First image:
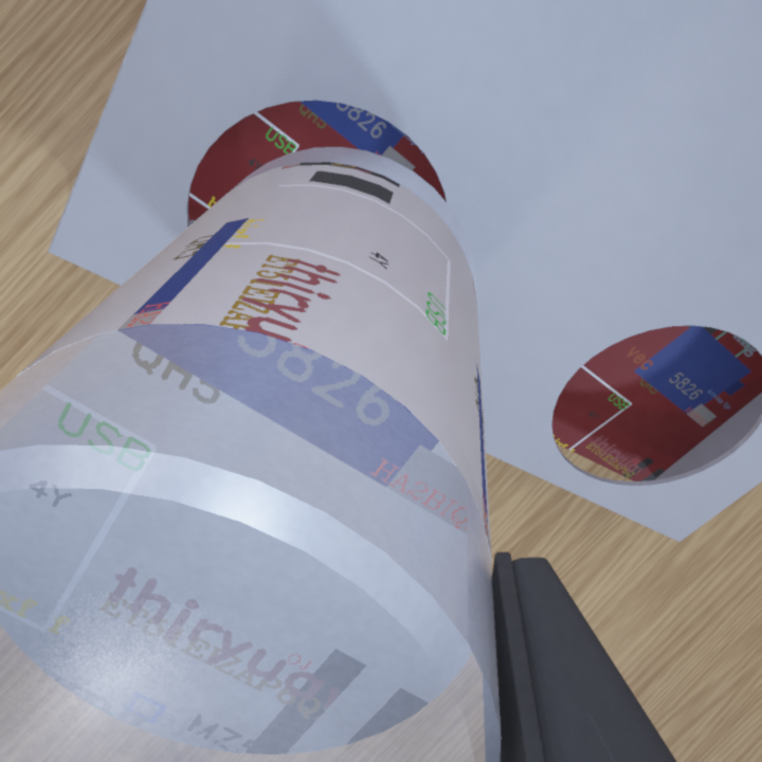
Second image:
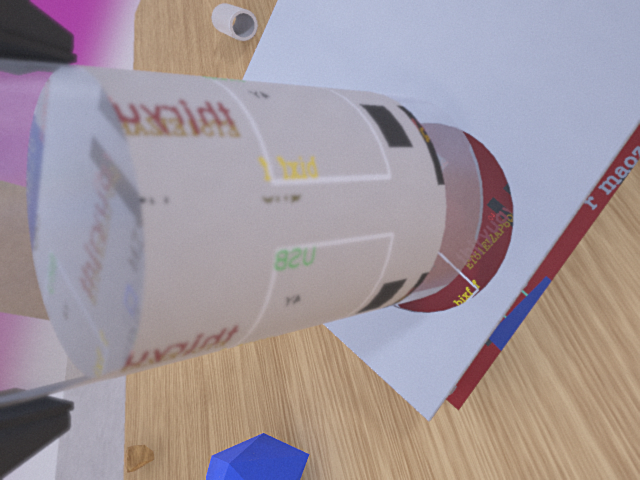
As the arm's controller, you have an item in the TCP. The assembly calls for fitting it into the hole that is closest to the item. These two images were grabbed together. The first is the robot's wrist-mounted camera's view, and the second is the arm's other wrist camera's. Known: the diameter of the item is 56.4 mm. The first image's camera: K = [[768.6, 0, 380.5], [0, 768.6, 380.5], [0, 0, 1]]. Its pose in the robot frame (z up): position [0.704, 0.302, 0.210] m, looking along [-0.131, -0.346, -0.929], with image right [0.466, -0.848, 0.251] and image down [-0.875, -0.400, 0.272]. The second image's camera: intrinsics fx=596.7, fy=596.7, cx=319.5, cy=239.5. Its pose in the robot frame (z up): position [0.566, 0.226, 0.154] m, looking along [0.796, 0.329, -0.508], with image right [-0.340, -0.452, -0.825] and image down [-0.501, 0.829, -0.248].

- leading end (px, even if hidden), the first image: [339, 284]
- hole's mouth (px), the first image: [318, 230]
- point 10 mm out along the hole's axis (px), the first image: [316, 253]
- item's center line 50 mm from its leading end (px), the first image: [293, 396]
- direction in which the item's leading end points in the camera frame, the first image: [0.09, -0.45, 0.89]
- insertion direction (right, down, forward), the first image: [-0.01, -0.64, 0.77]
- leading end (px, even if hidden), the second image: [399, 198]
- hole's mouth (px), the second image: [418, 218]
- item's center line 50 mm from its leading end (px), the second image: [253, 211]
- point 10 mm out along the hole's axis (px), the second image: [403, 217]
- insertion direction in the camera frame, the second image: [0.58, -0.01, 0.81]
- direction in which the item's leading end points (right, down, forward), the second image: [0.75, -0.10, 0.66]
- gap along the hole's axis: 18 mm
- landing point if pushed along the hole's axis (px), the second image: [427, 201]
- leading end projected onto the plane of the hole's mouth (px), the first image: [341, 241]
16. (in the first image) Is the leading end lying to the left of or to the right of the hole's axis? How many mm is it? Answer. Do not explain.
right, 5 mm
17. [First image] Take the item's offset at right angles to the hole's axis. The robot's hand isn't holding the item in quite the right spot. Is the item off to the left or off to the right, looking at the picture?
It's off to the right.
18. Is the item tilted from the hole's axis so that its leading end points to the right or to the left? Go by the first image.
right
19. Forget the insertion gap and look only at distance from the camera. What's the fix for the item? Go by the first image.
Move it toward the camera.
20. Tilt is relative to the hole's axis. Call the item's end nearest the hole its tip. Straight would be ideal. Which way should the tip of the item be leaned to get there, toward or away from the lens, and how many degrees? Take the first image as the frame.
Toward the lens, 12°
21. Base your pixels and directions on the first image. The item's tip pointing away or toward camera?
away
